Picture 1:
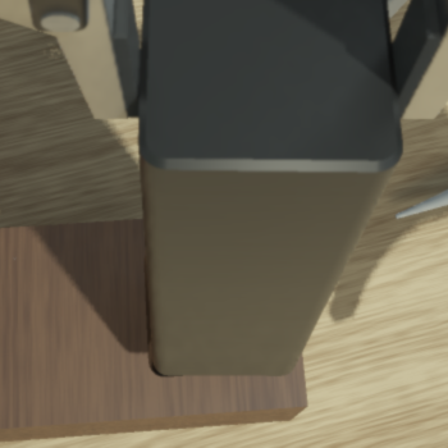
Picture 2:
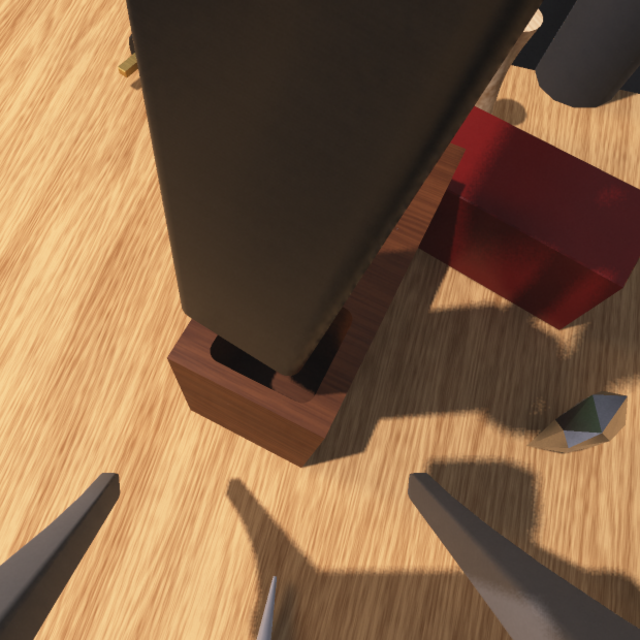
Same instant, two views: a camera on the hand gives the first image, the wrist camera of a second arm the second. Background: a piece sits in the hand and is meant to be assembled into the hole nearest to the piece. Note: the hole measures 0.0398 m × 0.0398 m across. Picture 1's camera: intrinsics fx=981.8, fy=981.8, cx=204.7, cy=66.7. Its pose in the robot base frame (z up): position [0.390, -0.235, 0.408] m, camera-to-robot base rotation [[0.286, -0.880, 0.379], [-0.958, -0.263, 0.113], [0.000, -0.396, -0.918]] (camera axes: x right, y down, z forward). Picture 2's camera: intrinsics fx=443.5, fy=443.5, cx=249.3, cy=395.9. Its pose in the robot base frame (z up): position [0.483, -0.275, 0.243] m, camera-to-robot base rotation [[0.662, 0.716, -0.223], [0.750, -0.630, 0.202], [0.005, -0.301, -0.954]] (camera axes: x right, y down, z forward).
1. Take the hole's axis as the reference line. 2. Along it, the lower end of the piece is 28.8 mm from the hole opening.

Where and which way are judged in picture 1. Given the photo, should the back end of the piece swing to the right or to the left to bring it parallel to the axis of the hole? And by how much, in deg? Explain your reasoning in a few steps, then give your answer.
Lower end at [223, 305]
50 mm back along its center line: [234, 246]
If it were straight, that would be at [227, 267]
The difference has a component of 6.6 px to the right
At about 4.28 px/mm, that's 6.6 / 4.28 = 1.5 mm
Its back end leans asin(1.5 / 50) = 2° that way, so its lower end points to the left
Final answer: 2 degrees left
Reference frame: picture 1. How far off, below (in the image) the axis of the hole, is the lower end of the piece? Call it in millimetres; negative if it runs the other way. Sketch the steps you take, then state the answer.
Lower end at [223, 305], hole at [210, 306]
Gap along the axis ≈ 28.8 mm
Pushed straight in, it lands at [222, 321]
Its miss has a component of 15.0 px toward the bottom of the picture
Scale that way ≈ 3.31 px/mm
Offset = 15.0 / 3.31 = 4.5 mm
Final answer: 4.5
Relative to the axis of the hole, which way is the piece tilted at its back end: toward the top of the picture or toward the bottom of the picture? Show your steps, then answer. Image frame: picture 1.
Lower end at [223, 305]
50 mm back along its center line: [234, 246]
If it were straight, that would be at [227, 267]
The difference has a component of 21.3 px toward the top of the picture
At about 4.26 px/mm, that's 21.3 / 4.26 = 5.0 mm
Its back end leans asin(5.0 / 50) = 6° that way, so its lower end points toward the bottom of the picture
Final answer: Up
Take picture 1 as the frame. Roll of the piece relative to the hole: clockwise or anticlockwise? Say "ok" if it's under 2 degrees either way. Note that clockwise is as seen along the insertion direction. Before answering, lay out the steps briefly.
Across its lower end, its midline runs from [158, 304] to [289, 305]
Matched to the hole, that would run from [158, 309] to [288, 301]
So it's rolled about 4° clockwise
Final answer: Clockwise
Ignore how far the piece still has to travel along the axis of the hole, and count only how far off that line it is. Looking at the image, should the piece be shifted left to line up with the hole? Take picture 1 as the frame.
Yes
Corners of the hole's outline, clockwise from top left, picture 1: [143, 246], [268, 238], [281, 368], [149, 378]
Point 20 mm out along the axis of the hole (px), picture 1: [210, 294]
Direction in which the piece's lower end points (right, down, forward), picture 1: [-0.03, 0.49, 0.87]
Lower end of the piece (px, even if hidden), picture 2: [269, 293]
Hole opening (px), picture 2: [282, 334]
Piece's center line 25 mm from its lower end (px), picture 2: [282, 244]
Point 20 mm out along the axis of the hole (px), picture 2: [286, 306]
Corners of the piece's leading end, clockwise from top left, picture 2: [249, 215], [353, 277], [291, 377], [181, 308]
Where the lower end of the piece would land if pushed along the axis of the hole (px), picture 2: [265, 335]
